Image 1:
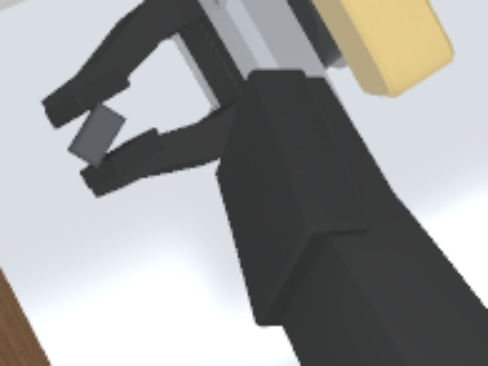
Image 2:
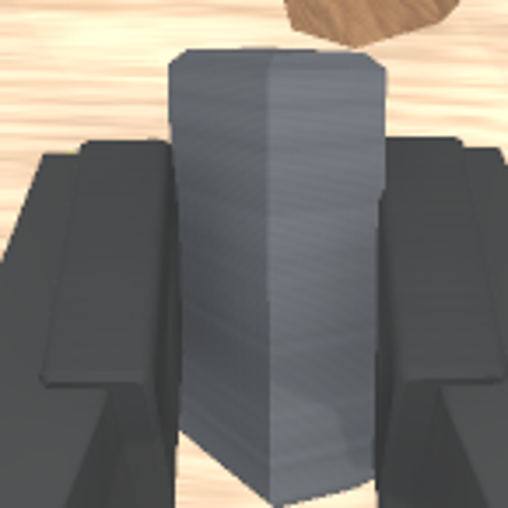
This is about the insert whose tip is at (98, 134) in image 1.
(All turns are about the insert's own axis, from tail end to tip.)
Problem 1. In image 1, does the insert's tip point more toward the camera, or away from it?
Toward
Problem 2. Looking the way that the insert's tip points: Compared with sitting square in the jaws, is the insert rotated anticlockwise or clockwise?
Clockwise
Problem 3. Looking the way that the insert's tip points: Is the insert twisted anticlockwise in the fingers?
No
